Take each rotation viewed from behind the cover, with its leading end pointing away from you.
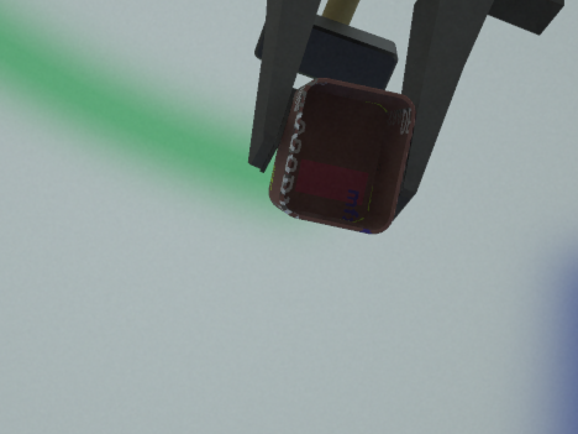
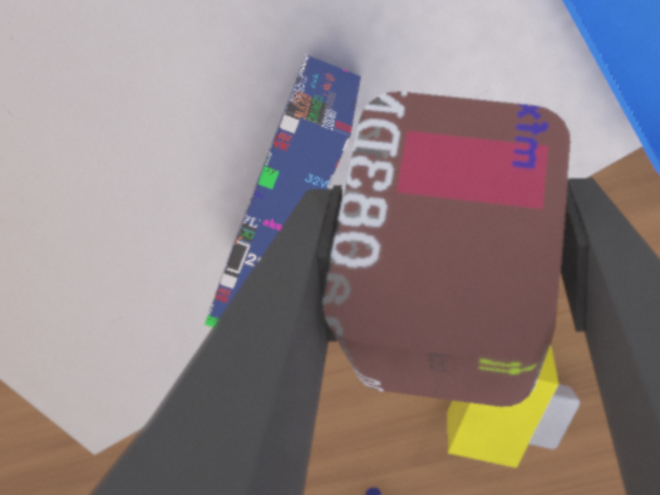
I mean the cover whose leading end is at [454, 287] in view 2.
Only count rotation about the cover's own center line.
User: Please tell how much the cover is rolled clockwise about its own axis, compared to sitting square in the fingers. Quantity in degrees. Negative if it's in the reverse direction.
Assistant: 10
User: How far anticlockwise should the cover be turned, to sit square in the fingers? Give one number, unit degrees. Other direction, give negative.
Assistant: 10
